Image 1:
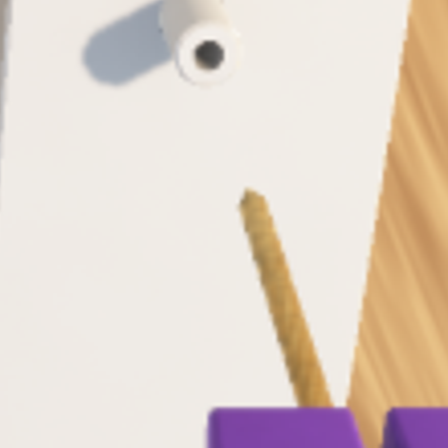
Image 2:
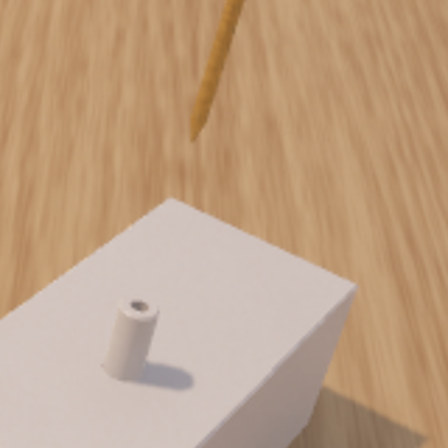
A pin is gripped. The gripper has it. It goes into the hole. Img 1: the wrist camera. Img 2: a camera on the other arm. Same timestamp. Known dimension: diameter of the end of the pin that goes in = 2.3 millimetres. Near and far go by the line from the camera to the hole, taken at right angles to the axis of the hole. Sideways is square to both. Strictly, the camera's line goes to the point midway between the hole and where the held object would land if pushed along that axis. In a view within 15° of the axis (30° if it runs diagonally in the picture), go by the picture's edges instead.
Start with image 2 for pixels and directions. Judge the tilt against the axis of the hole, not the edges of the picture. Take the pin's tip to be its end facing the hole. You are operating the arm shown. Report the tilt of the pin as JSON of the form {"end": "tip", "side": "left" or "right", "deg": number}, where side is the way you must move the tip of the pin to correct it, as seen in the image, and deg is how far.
{"end": "tip", "side": "right", "deg": 2}
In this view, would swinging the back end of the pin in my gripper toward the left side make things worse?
No
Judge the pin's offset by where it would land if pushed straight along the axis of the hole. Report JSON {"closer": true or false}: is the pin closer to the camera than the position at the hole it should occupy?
{"closer": false}
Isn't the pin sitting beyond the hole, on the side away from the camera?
Yes
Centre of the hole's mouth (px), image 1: (208, 55)
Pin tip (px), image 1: (247, 189)
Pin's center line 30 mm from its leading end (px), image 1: (299, 355)
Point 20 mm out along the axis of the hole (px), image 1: (240, 132)
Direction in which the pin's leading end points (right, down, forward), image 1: [0.00, -0.50, 0.87]
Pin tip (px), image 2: (191, 142)
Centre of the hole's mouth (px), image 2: (140, 306)
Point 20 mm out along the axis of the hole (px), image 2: (171, 189)
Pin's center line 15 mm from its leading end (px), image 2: (221, 44)
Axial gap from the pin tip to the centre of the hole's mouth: 0.0267 m
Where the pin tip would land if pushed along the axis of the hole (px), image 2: (148, 300)
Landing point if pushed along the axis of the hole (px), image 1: (204, 81)
